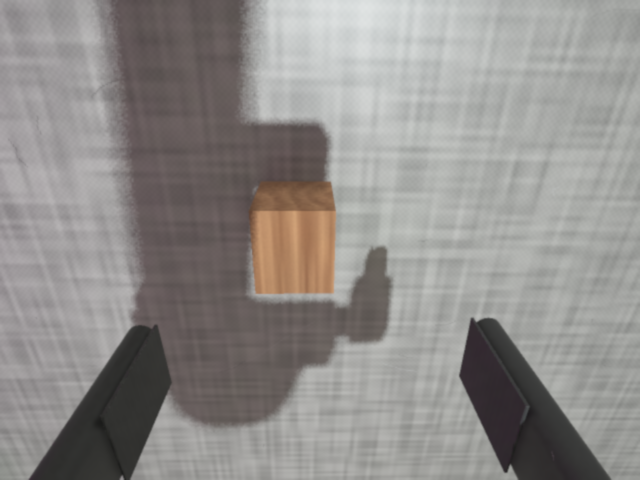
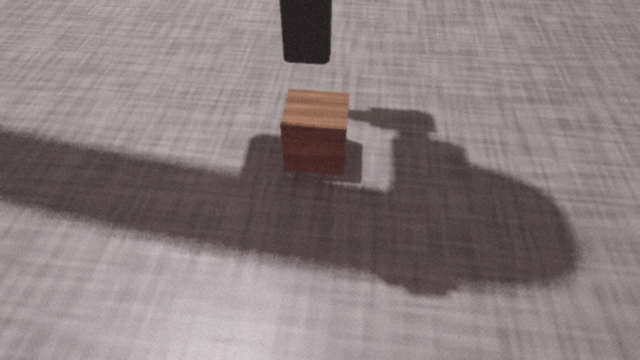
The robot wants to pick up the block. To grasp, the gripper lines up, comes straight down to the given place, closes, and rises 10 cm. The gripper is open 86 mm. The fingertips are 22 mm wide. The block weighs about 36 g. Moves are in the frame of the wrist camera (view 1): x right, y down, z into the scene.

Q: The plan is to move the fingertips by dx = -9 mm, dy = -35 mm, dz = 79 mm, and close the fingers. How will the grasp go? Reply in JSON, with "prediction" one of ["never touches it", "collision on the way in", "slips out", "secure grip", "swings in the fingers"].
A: {"prediction": "secure grip"}

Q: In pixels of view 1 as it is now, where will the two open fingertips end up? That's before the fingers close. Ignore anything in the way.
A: [213, 234] and [386, 231]

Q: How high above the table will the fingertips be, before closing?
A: 16 mm
